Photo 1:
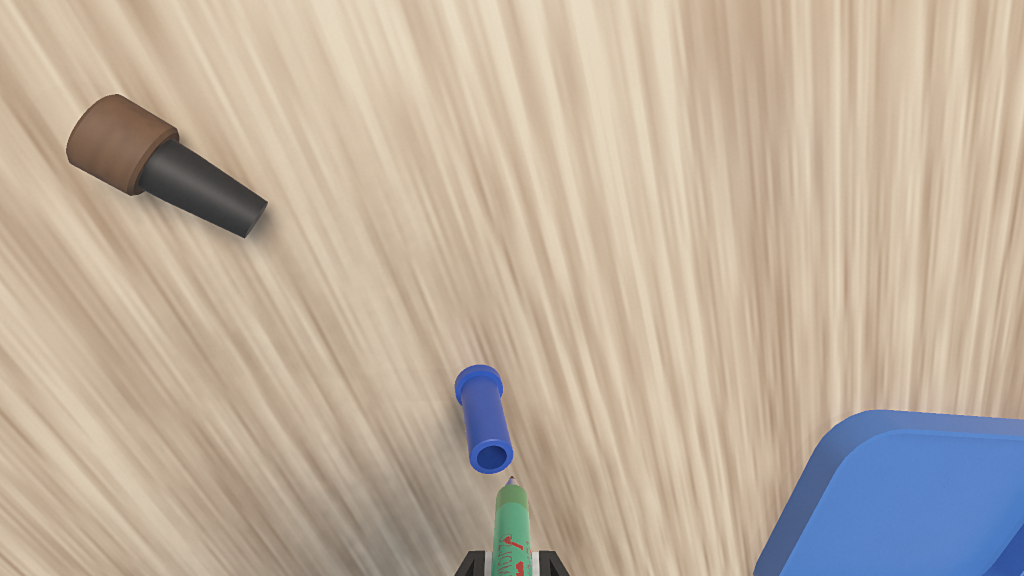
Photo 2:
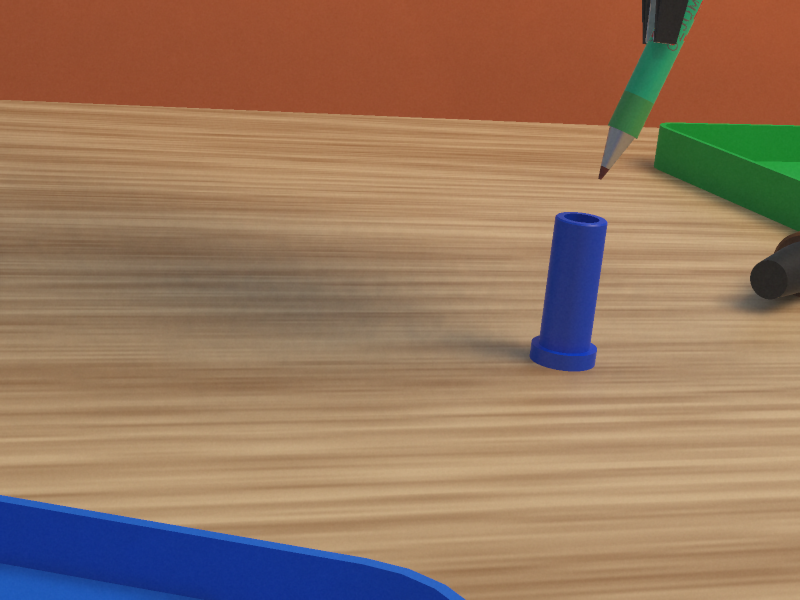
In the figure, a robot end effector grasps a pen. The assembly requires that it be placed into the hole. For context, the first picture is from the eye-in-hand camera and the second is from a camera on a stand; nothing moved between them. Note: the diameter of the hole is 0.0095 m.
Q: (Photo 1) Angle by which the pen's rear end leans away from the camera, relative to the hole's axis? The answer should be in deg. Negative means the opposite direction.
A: -21
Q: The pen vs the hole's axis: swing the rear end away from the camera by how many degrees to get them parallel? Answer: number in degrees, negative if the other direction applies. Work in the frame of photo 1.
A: +21
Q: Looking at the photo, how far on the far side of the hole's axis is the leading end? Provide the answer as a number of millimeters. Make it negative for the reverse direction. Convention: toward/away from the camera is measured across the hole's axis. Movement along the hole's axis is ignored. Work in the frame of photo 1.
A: -1.9
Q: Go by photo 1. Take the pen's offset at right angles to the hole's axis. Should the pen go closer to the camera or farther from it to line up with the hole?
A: Farther
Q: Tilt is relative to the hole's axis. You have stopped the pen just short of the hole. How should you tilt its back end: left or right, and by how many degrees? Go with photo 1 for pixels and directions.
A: Right, 6°
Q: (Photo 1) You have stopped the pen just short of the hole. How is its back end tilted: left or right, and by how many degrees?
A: Left, 6°
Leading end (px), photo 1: x=512, y=477
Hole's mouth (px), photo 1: x=491, y=457
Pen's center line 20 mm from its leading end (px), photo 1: x=512, y=511
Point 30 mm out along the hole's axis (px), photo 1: x=506, y=537
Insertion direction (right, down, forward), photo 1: [-0.16, -0.40, 0.90]
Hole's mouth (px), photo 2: x=581, y=218
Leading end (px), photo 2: x=599, y=179
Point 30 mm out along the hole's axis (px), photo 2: x=596, y=107
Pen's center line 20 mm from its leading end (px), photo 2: x=633, y=109
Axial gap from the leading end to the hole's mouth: 11.9 mm
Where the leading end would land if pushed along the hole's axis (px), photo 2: x=593, y=223
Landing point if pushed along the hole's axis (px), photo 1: x=505, y=449
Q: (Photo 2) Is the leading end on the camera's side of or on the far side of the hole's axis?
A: Camera's side
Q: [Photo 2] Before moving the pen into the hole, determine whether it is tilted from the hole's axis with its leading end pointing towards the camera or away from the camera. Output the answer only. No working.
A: Towards
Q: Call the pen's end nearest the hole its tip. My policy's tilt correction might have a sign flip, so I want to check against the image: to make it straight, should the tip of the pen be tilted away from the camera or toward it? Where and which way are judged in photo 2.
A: The tip should be tilted away from the camera.
